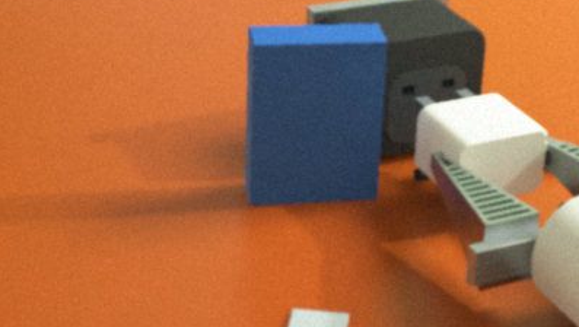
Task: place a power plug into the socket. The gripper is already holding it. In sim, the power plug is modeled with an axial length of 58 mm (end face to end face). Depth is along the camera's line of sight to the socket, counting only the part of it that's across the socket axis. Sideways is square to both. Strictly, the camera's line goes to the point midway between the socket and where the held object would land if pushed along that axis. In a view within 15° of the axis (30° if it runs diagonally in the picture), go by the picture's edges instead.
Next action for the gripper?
It's lined up and straight, so slide it straight in.
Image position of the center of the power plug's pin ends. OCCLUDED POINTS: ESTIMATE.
(438, 114)
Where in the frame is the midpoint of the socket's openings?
(427, 104)
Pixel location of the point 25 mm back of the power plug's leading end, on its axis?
(465, 136)
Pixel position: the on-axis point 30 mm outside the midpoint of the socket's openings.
(458, 130)
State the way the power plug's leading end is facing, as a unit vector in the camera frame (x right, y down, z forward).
[-0.48, -0.39, 0.78]
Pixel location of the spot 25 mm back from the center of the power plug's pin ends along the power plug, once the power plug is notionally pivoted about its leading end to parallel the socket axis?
(465, 136)
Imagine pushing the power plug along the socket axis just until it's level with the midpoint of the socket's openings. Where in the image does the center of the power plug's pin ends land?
(426, 104)
